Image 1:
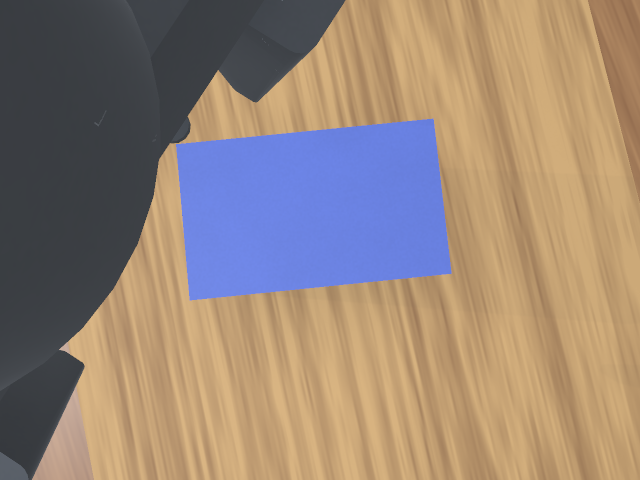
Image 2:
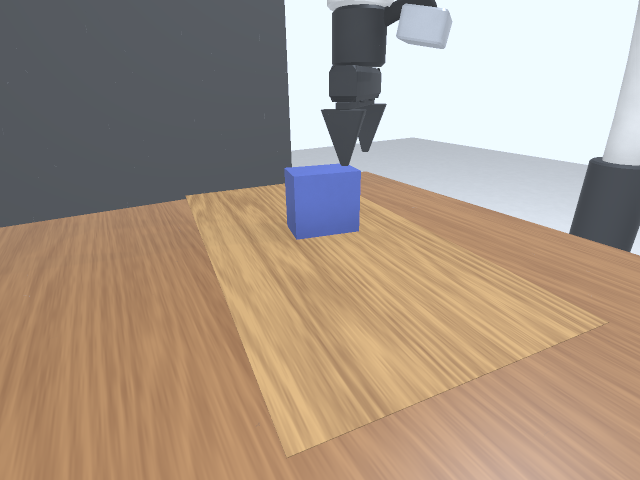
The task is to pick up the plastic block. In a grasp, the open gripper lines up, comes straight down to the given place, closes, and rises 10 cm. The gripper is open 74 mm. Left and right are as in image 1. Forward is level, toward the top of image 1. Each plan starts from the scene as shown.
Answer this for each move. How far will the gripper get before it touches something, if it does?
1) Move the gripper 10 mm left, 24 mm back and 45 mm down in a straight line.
About 13 mm
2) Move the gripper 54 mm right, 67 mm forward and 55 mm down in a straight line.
About 37 mm
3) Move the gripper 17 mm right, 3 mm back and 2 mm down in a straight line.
All the way
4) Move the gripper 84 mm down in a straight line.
About 43 mm
